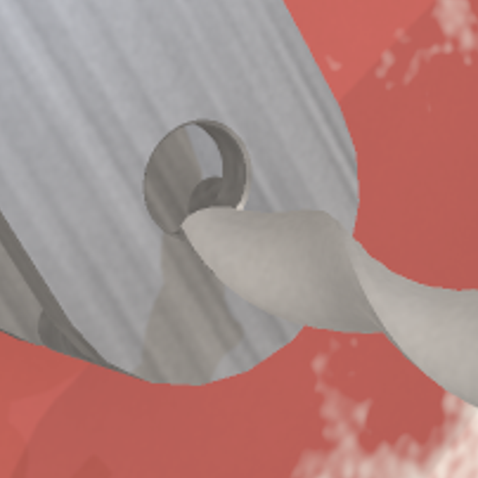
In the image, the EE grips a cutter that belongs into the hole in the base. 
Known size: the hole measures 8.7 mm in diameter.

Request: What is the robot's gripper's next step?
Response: Tilt the cutter's tail end 9 degrees up in the image and 12 degrees toward the camera, pivoting on its leading end. Shift the cutter 3.5 mm up in the image and 2.3 mm toward the camera. Then guide it straight in.
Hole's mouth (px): [199, 180]
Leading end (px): [221, 230]
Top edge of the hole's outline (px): [211, 124]
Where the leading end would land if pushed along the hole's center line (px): [215, 229]
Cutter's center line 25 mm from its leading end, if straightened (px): [417, 265]
